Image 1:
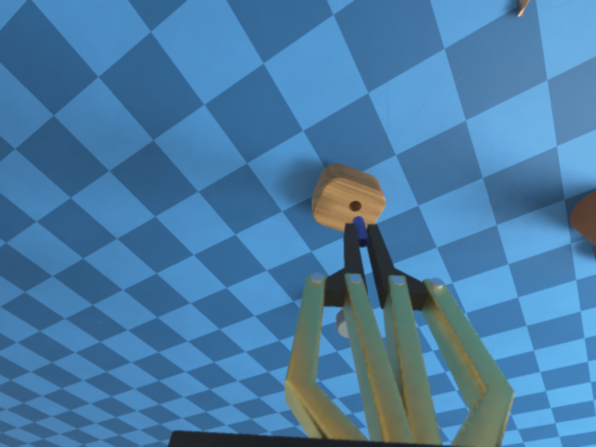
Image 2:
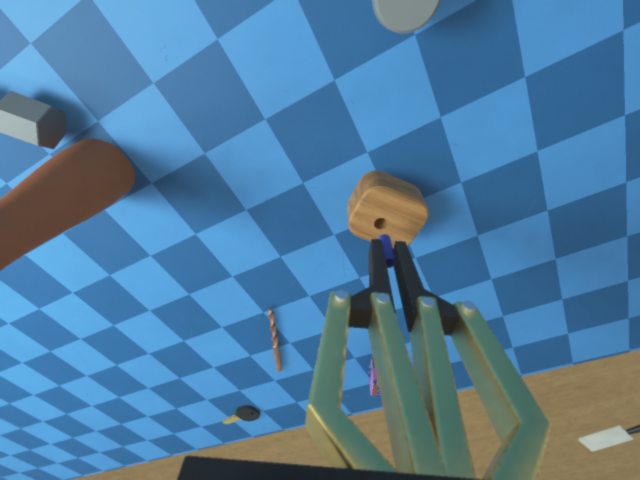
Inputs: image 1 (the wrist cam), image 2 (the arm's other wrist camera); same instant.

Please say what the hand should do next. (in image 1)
It's lined up and straight, so guide it straight in.
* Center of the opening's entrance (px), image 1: [355, 206]
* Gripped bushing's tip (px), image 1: [358, 221]
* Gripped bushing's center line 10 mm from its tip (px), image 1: [360, 231]
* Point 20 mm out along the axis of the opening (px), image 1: [359, 226]
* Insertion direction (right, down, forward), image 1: [0.04, -0.57, 0.82]
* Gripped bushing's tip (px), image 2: [384, 239]
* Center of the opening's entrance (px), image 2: [380, 223]
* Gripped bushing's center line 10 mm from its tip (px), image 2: [386, 251]
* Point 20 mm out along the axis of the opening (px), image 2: [385, 244]
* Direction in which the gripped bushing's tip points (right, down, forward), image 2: [0.04, -0.56, 0.82]
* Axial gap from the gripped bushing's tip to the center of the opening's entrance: 15.2 mm
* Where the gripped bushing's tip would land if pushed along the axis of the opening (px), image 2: [380, 223]
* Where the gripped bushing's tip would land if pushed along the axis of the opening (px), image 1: [355, 206]
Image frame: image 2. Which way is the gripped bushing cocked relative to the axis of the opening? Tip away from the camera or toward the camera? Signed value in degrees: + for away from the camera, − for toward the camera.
0
